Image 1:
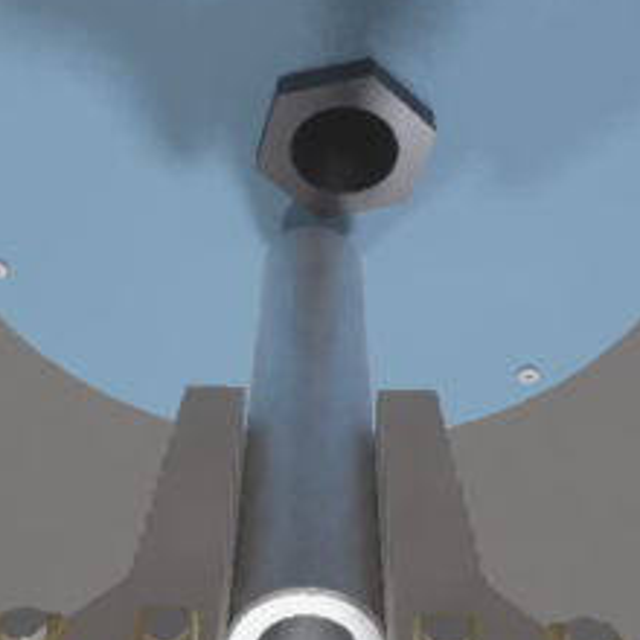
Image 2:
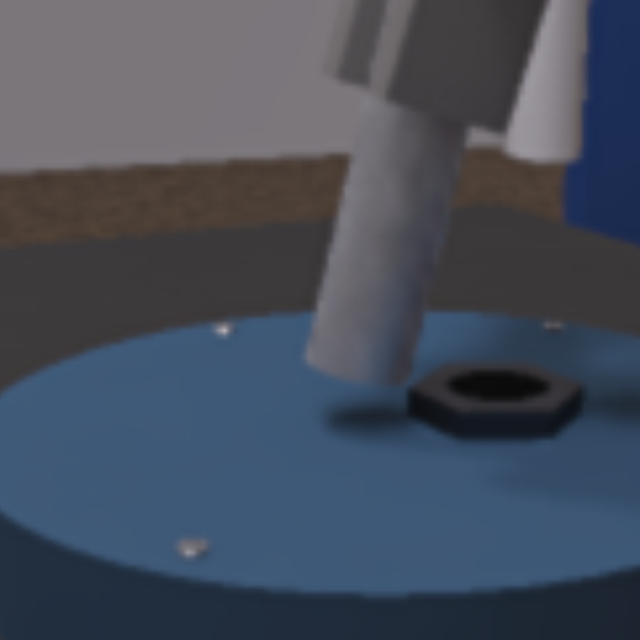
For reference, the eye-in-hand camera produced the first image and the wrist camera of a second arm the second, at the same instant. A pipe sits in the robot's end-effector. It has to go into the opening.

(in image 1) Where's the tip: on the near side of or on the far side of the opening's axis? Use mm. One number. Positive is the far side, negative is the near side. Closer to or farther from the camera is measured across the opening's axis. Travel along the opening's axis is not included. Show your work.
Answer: Image 1: tip at [312, 270], opening at [344, 151]
Image 2: tip at [357, 369], opening at [497, 385]
Let g be the gap along the axis, d the offset away from image 1's camera, and s the offset to the right in image 1
s ≈ -6.0 mm
In image 1 it looks 23.1 mm out along the axis: 0.6 g + 0.8 d + 0.02 s = 23.1
In image 2 it looks 2.4 mm out along the axis: 0.95 g - 0.13 d - 0.29 s = 2.4
Solving: g = 4.2 mm, d = 25.9 mm
Final answer: 25.9

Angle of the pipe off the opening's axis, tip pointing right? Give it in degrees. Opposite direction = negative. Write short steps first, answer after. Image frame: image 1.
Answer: Tip at [312, 270]
50 mm back along its center line: [309, 438]
If it were straight, that would be at [307, 488]
The difference has a component of 2.6 px right
At about 6.44 px/mm, that's 2.6 / 6.44 = 0.4 mm
Its tail end leans asin(0.4 / 50) = 0° that way
Final answer: 0

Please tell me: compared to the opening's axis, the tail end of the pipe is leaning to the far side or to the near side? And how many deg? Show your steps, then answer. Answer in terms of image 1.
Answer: If it were straight, the pipe would be seen about 43° from end-on
It's seen about 31° from end-on
Its tail end leans 43 - 31 = 12° to the near side, so its tip points to the far side
Final answer: Near side, 12 degrees
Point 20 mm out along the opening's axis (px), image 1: [345, 222]
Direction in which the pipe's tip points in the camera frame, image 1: [0.00, -0.41, 0.91]
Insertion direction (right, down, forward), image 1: [0.01, -0.60, 0.80]
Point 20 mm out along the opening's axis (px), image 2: [501, 287]
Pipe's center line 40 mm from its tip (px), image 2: [406, 164]
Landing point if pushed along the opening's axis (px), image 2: [357, 389]
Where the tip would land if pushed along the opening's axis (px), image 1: [312, 256]
